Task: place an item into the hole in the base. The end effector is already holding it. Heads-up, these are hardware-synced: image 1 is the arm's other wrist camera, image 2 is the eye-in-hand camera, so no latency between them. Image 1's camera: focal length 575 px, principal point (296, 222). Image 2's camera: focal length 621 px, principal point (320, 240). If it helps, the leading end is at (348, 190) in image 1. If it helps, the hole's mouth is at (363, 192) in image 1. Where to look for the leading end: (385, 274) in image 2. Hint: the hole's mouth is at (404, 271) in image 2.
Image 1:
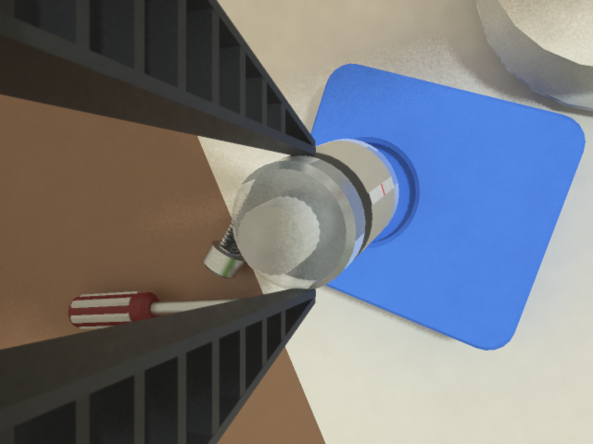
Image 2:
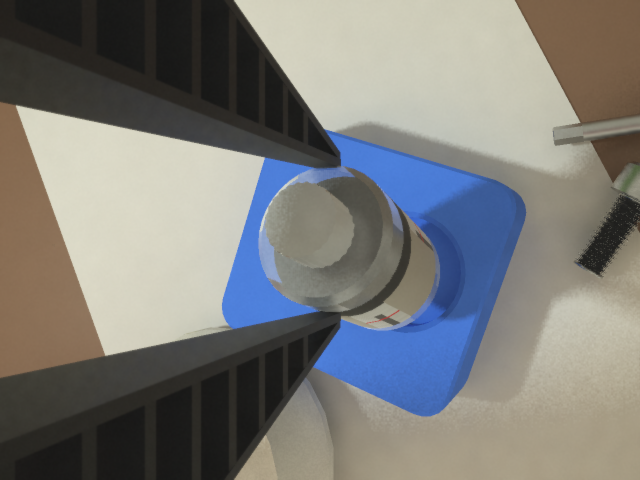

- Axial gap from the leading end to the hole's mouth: 20.3 mm
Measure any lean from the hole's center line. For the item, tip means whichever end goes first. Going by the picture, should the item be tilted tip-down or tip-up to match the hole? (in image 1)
tip-down
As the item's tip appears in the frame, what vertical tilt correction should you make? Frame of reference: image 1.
Tip tilted down
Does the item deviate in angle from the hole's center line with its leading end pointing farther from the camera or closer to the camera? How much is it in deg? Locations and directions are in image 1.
Farther, 3°
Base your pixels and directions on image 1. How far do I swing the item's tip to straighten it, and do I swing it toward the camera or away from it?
3°, toward the camera
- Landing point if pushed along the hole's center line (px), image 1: (365, 192)
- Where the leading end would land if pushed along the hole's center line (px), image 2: (402, 271)
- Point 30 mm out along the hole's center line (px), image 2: (377, 276)
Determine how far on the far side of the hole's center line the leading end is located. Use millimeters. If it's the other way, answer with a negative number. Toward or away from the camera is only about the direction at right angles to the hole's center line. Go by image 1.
-0.6
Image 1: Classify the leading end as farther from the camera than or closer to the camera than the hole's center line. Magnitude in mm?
Closer, 0.6 mm
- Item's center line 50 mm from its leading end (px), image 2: (327, 237)
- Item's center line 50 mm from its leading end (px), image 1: (295, 224)
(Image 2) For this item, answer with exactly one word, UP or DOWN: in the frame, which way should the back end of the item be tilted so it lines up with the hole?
DOWN
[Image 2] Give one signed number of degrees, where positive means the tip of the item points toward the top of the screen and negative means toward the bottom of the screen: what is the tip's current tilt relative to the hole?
-14
